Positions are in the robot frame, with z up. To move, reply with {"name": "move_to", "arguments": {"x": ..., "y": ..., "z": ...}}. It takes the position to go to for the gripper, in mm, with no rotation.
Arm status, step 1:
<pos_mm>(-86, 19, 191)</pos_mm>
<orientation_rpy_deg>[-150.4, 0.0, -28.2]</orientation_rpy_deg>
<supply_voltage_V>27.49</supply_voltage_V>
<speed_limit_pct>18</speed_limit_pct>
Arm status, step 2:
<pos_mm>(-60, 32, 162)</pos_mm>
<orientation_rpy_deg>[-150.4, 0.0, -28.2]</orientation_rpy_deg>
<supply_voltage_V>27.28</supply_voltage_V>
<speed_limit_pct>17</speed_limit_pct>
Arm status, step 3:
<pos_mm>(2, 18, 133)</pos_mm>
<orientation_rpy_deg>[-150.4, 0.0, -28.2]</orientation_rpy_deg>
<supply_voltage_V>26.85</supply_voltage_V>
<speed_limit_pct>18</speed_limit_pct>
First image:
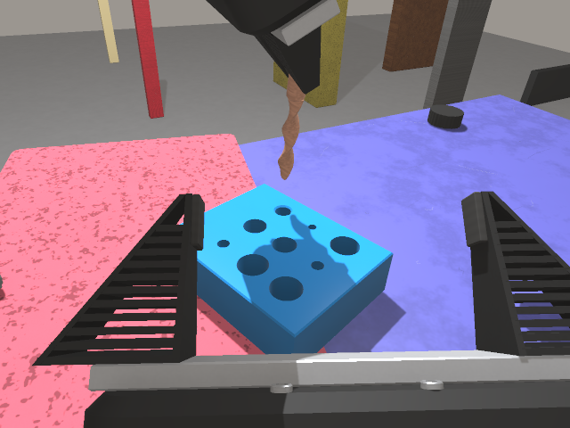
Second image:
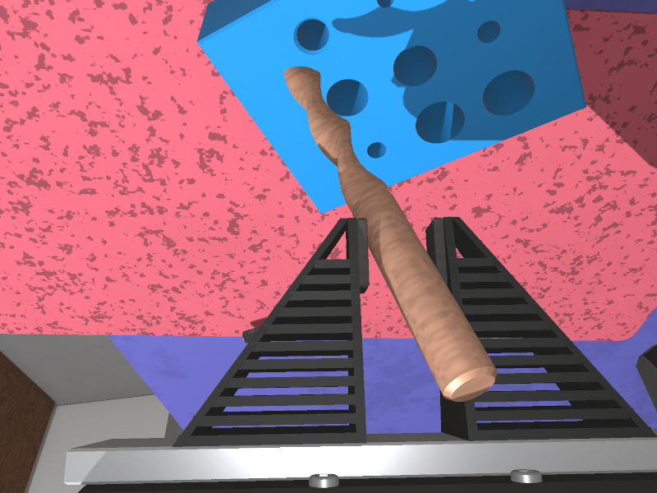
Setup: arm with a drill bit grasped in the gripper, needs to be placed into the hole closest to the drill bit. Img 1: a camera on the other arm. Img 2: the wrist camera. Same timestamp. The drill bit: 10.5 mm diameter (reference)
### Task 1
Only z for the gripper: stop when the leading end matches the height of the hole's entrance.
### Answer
{"name": "move_to", "arguments": {"x": 2, "y": 18, "z": 107}}
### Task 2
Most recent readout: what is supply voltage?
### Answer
26.85 V
